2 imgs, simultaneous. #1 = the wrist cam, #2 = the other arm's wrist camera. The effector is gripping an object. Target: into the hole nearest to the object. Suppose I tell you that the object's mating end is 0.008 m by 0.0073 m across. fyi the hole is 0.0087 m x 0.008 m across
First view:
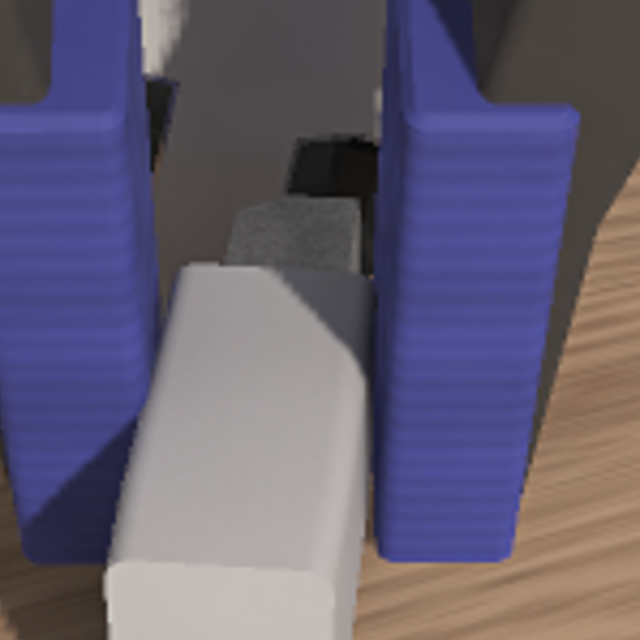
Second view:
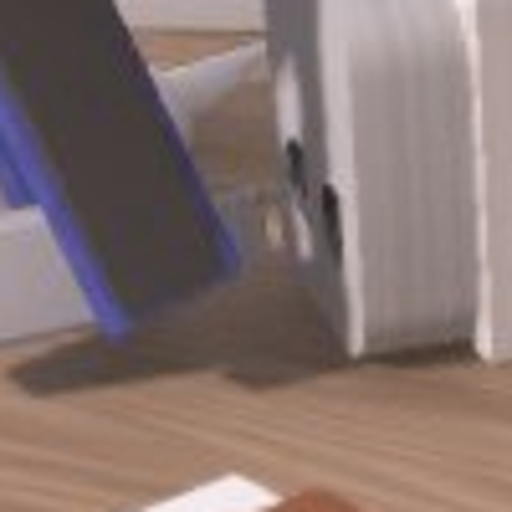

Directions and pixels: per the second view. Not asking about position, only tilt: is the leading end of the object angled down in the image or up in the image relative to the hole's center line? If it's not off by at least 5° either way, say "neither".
neither

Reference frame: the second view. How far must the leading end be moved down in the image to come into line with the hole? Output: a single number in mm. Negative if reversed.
1

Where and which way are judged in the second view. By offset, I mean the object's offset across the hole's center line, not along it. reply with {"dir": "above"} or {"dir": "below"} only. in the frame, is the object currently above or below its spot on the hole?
{"dir": "above"}

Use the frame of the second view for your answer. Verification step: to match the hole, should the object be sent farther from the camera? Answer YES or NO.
NO

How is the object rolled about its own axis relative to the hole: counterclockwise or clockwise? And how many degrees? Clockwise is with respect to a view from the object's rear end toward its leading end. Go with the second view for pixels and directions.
counterclockwise, 14°

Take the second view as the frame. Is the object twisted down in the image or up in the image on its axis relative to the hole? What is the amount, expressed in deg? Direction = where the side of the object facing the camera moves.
up, 14°

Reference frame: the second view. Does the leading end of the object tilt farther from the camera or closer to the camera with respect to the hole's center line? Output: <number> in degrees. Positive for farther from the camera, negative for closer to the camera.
-2

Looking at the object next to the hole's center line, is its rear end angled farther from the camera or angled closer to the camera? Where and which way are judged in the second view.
farther
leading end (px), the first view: x=298, y=254
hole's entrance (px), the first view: x=350, y=205
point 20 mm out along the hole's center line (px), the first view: x=332, y=369
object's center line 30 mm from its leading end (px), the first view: x=240, y=569
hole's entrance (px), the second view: x=332, y=221
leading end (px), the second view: x=260, y=224
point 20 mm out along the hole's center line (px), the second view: x=156, y=247
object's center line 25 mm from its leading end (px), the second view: x=40, y=271
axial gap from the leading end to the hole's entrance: 8 mm
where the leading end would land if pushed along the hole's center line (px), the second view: x=326, y=214
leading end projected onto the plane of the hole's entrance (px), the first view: x=306, y=196

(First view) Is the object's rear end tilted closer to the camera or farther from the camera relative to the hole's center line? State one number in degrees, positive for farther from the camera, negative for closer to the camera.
4

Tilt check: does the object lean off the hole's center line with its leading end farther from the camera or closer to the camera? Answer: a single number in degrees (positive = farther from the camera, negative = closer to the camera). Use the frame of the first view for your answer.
-4

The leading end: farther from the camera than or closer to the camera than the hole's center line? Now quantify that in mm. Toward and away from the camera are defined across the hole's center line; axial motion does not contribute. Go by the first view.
0 mm

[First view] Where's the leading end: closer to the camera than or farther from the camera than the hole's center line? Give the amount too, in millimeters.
0 mm

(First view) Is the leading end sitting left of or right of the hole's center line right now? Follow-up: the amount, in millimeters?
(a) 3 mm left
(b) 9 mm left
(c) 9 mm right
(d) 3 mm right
a

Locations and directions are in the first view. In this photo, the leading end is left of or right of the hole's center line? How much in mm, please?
left, 3 mm
